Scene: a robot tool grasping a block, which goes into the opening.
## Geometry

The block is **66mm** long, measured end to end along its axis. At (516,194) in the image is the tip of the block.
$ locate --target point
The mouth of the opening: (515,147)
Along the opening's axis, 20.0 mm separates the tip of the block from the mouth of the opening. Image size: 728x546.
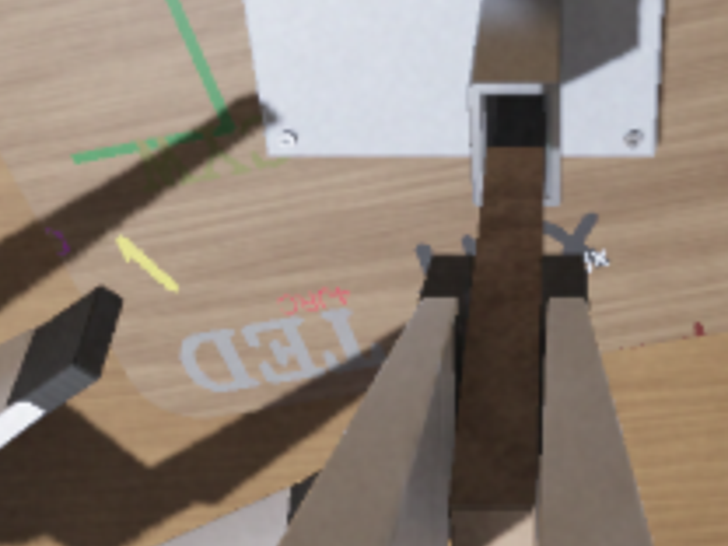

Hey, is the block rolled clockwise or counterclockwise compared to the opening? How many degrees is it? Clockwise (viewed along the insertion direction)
0 degrees
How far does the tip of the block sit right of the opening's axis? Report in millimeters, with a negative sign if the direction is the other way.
0.7
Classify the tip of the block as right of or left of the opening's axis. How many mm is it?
Right, 0.7 mm
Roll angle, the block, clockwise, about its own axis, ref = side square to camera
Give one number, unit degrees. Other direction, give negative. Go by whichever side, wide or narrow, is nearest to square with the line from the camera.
-4
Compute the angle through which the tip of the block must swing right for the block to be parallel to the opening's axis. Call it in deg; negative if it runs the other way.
0
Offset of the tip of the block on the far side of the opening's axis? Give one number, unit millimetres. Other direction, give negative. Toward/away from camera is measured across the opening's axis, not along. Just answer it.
-4.4
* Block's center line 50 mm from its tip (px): (501,445)
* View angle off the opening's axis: 35 degrees
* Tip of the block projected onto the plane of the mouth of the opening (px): (520,127)
